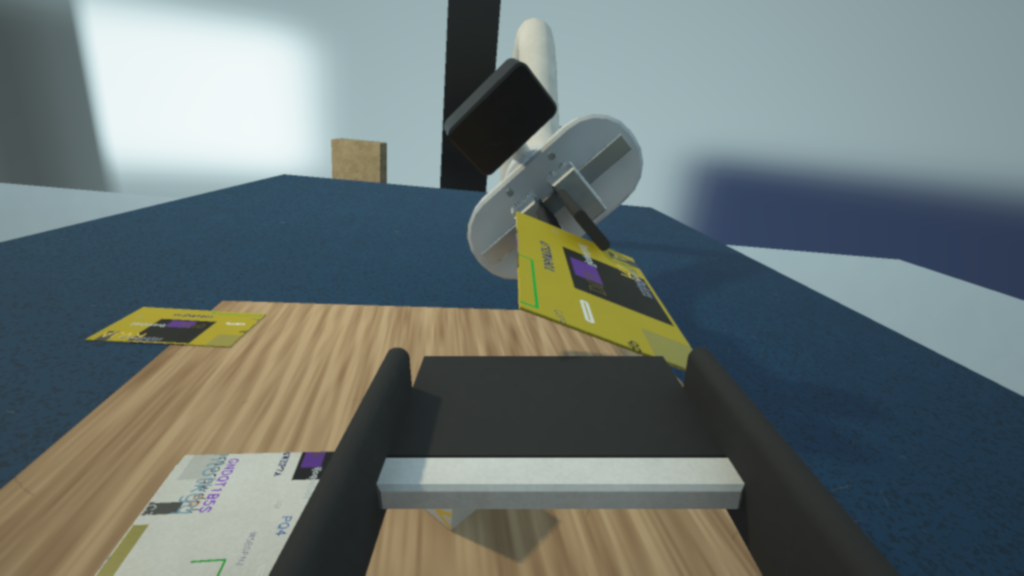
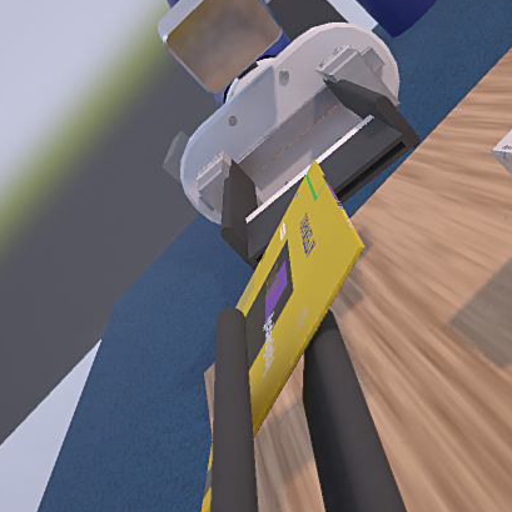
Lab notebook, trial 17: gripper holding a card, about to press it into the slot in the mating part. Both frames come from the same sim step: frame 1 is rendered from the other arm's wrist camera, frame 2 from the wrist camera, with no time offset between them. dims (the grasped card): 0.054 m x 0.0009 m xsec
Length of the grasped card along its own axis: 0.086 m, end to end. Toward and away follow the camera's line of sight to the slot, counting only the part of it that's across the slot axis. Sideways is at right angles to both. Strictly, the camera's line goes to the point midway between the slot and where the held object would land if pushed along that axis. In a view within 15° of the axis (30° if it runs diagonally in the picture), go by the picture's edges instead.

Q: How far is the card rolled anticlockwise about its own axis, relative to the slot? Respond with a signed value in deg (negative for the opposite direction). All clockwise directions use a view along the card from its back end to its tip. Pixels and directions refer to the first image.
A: 23
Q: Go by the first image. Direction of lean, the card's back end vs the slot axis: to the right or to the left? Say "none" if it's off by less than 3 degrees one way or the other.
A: none
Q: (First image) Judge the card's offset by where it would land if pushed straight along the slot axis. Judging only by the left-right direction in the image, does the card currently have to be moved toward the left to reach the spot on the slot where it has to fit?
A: Yes
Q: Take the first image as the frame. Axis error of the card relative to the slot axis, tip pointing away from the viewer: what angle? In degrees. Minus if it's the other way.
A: 5
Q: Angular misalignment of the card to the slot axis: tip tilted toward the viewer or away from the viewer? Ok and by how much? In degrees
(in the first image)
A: 5 degrees away
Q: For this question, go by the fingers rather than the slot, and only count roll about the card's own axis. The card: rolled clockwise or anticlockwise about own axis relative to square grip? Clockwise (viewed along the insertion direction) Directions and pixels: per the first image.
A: Clockwise
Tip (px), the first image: [618, 345]
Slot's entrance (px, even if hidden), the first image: [543, 365]
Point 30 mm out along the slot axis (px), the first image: [537, 316]
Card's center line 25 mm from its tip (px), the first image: [600, 300]
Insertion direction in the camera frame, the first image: [0.00, 0.34, -0.94]
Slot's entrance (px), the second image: [327, 205]
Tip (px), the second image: [272, 241]
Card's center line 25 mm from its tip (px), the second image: [272, 268]
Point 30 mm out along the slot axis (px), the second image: [346, 238]
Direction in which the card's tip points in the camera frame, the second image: [0.09, -0.25, 0.96]
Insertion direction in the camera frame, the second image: [0.04, -0.31, 0.95]
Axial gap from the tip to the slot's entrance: 4.0 mm
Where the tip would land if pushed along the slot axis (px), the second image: [271, 236]
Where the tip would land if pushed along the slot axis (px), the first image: [622, 352]
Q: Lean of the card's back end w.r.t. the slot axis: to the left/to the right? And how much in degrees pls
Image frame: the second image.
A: 2 degrees left
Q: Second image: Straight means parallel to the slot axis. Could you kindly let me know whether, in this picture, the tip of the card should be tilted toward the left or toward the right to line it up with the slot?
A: The tip should be tilted toward the left.
